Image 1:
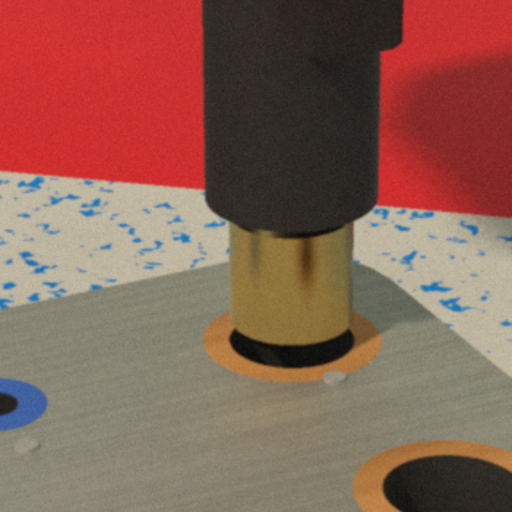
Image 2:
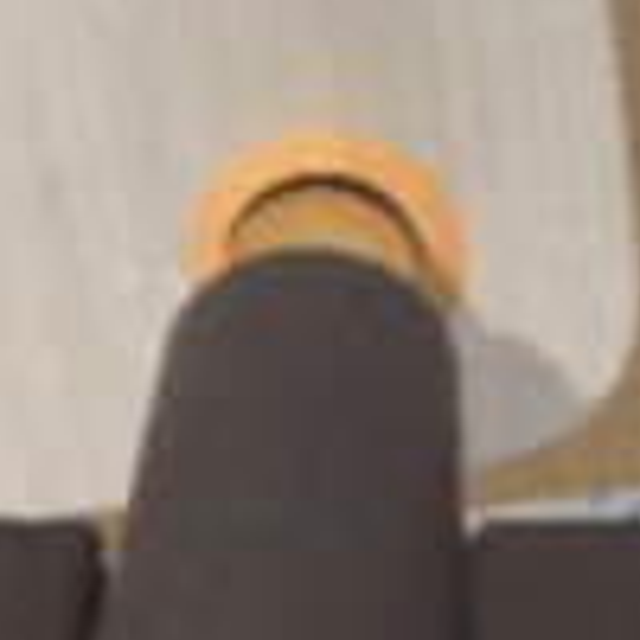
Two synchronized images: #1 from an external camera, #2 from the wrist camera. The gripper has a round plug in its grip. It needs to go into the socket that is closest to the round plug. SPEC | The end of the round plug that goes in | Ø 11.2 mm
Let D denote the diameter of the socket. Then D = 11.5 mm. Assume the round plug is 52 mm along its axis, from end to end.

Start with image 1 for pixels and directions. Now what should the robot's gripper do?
It's lined up and straight, so push it straight in.
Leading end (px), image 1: x=290, y=332
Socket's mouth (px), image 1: x=291, y=339
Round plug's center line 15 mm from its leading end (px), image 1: x=291, y=185
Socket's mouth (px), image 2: x=323, y=264
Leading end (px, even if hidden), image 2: x=322, y=268
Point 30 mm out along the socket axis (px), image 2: x=297, y=542
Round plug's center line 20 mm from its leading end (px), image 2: x=304, y=441
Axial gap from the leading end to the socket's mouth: 1 mm
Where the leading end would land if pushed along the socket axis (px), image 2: x=322, y=263
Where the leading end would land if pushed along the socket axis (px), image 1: x=290, y=340
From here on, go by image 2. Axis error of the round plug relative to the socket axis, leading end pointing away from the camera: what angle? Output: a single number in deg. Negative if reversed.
0
